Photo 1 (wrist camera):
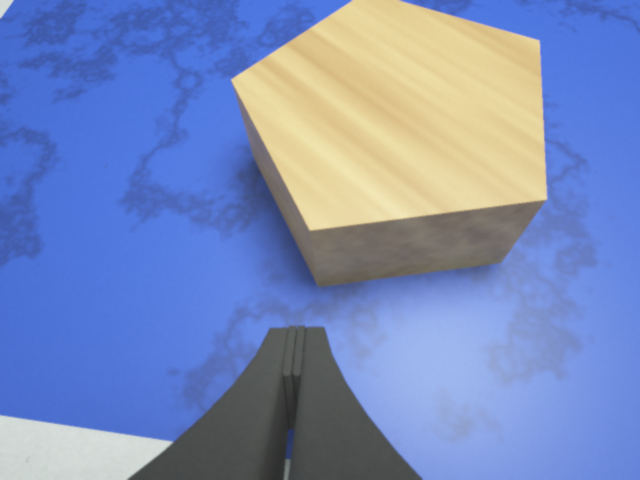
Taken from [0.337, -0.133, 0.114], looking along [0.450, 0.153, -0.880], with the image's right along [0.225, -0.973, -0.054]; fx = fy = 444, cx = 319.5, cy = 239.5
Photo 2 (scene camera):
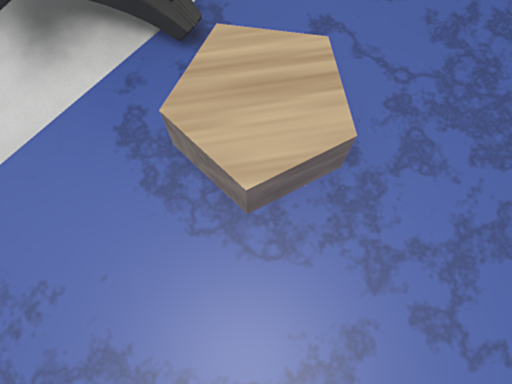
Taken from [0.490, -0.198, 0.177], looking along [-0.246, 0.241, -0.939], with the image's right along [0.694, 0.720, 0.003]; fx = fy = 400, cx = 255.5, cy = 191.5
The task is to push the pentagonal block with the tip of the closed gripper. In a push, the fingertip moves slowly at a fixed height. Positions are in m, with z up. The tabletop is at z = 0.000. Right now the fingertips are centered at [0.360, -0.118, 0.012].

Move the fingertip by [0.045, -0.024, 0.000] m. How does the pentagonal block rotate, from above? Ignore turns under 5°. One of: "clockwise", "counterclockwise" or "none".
counterclockwise

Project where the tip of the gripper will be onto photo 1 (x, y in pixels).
[429, 207]

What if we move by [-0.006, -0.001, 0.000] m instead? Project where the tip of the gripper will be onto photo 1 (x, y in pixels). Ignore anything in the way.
[298, 378]
